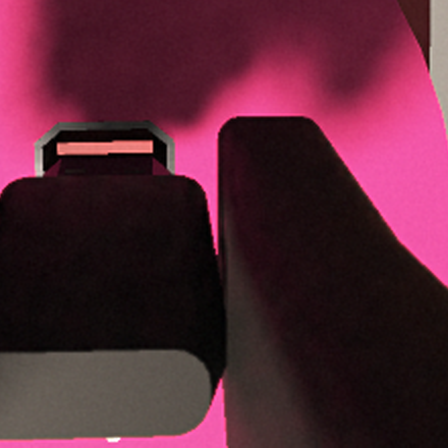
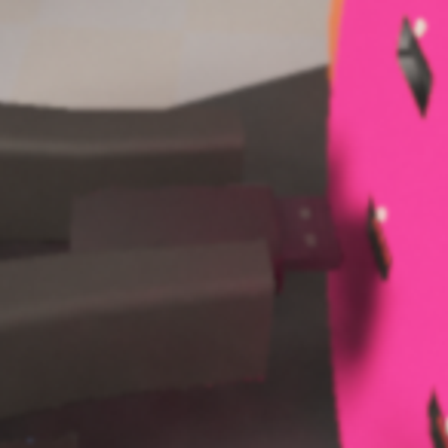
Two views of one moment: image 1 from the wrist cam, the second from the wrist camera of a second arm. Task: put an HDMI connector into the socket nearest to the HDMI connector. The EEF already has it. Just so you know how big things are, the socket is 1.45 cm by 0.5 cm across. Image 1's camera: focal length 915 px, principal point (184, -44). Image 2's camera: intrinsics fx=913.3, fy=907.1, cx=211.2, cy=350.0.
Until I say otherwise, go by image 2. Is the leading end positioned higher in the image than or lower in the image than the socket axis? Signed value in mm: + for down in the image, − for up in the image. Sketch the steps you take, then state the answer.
Leading end at (333, 236), socket at (377, 241)
Gap along the axis ≈ 6.8 mm
Pushed straight in, it lands at (377, 234)
Its miss has a component of 6.6 px up in the image
Scale that way ≈ 6.48 px/mm
Offset = 6.6 / 6.48 = 1.0 mm
Final answer: -1.0

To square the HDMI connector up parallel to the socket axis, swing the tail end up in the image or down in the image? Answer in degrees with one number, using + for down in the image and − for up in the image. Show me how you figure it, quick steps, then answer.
Leading end at (333, 236)
30 mm back along its center line: (138, 241)
If it were straight, that would be at (138, 245)
The difference has a component of 3.4 px up in the image
At about 6.6 px/mm, that's 3.4 / 6.6 = 0.5 mm
Its tail end leans asin(0.5 / 30) = 1° that way, so its leading end points down in the image
Final answer: 1

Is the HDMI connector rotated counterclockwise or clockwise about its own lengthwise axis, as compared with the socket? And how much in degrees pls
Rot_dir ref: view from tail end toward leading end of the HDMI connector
1° clockwise
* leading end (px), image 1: (107, 176)
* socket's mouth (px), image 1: (104, 150)
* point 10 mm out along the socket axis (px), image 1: (97, 181)
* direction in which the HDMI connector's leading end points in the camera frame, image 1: [-0.04, -0.13, 0.99]
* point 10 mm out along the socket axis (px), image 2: (313, 244)
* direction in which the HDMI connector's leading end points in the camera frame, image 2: [1.00, -0.03, 0.06]
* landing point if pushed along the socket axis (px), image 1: (111, 155)
